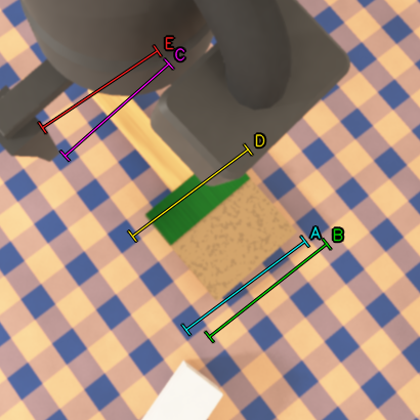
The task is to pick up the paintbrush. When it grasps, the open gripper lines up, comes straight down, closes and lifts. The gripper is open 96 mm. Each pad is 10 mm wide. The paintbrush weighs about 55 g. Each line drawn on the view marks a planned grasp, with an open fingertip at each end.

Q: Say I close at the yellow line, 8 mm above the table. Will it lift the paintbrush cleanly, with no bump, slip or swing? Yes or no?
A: Yes
